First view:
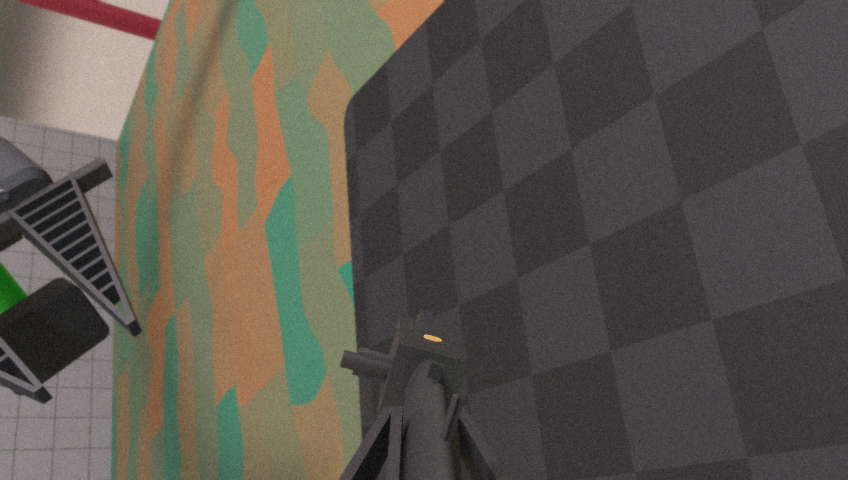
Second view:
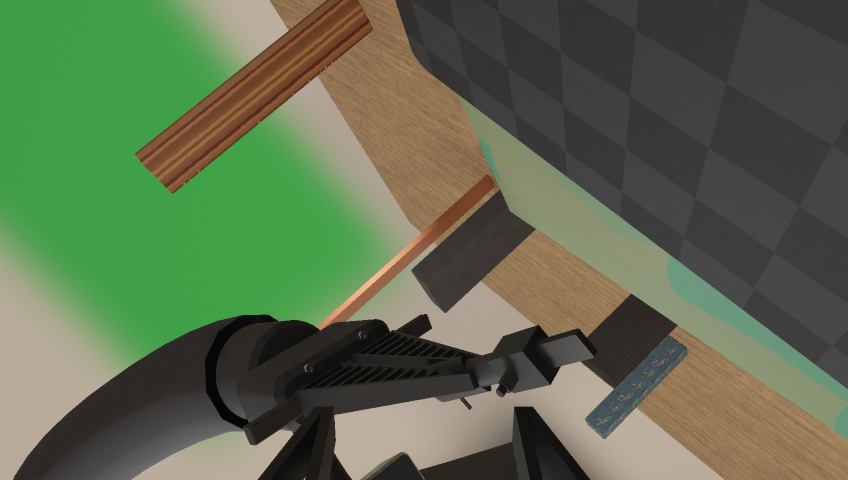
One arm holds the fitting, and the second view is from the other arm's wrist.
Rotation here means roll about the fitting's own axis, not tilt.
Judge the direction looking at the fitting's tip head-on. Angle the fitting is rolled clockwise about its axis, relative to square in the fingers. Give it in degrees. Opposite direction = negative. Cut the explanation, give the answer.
-15.8

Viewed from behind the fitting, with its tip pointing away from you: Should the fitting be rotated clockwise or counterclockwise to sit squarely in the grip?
counterclockwise

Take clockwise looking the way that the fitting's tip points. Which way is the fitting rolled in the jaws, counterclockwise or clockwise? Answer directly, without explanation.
clockwise

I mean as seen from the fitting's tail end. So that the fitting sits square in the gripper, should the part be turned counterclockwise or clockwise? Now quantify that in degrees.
counterclockwise, 15.8°
